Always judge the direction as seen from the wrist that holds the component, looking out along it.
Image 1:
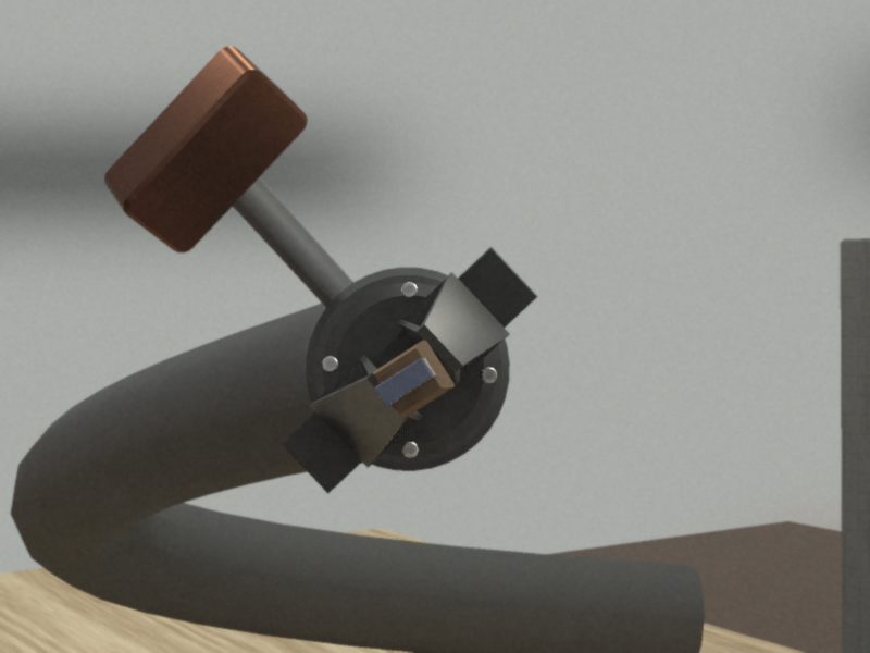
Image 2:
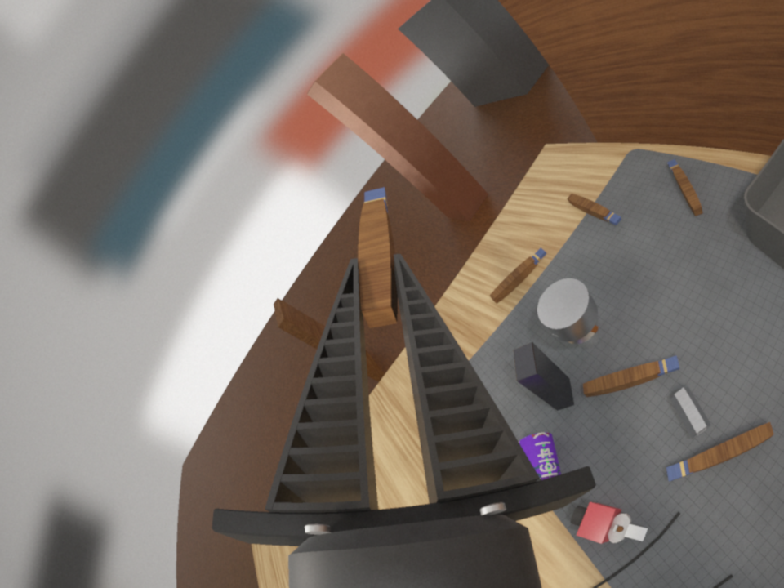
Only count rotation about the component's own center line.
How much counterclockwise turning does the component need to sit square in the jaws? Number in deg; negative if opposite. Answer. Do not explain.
-11
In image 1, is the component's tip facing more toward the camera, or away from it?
Toward
